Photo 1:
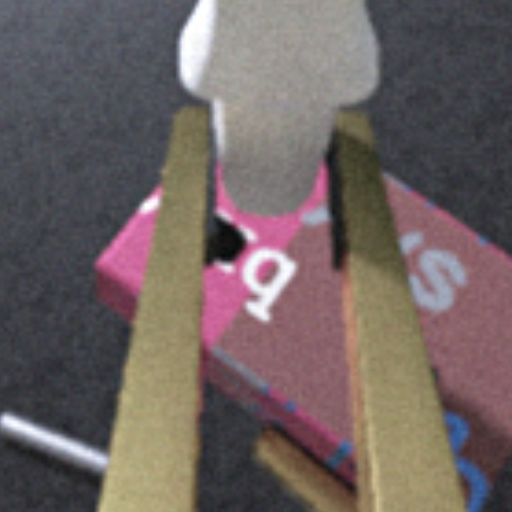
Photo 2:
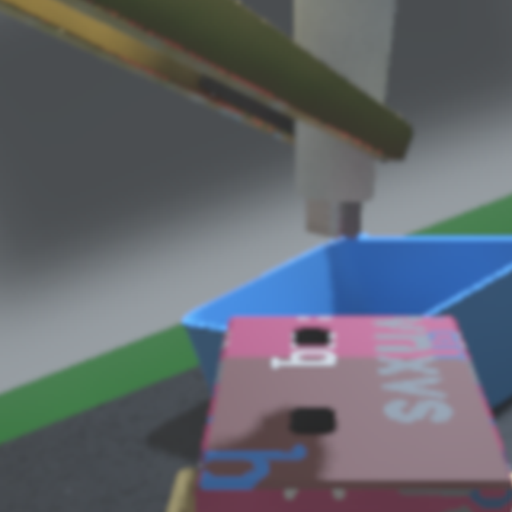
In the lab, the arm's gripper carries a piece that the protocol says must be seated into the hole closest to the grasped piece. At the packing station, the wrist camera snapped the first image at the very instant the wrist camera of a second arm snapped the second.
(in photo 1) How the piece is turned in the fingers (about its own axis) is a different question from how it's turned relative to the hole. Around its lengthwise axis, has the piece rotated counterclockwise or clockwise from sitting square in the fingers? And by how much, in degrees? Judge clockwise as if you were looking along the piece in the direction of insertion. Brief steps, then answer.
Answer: Across its leading end, its midline runs from [235, 197] to [298, 198]
Square in the fingers, that would run from [235, 197] to [298, 198]
So it's rolled about 0°
So: 0°
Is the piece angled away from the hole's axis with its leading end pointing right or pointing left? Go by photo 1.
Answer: right
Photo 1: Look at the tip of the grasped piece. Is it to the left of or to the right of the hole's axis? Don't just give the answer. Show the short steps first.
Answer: Leading end at [267, 198], hole at [214, 235]
Gap along the axis ≈ 16.6 mm
Pushed straight in, it lands at [254, 240]
Its miss has a component of 40.6 px right
Scale that way ≈ 7.3 px/mm
Offset = 40.6 / 7.3 = 5.6 mm
So: right
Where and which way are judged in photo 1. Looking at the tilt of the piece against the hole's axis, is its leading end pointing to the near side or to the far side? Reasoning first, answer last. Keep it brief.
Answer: Leading end at [267, 198]
30 mm back along its center line: [278, 73]
If it were straight, that would be at [295, 96]
The difference has a component of 19.5 px to the far side
At about 8.51 px/mm, that's 19.5 / 8.51 = 2.3 mm
Its back end leans asin(2.3 / 30) = 4° that way, so its leading end points to the near side
So: near side
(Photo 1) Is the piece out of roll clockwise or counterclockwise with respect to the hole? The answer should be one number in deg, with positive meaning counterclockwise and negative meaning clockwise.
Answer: 35
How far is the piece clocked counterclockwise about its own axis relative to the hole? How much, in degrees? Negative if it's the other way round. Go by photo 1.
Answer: 35
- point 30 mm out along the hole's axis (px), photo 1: [230, 150]
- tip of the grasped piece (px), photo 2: [332, 234]
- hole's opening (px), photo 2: [311, 336]
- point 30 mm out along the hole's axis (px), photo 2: [313, 128]
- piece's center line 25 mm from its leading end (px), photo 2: [342, 41]
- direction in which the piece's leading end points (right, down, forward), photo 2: [-0.05, 0.94, 0.32]
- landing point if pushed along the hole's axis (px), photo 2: [330, 348]
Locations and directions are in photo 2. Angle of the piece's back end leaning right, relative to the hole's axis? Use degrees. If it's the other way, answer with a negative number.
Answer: 2
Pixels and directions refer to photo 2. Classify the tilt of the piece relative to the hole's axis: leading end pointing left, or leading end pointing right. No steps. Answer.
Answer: left
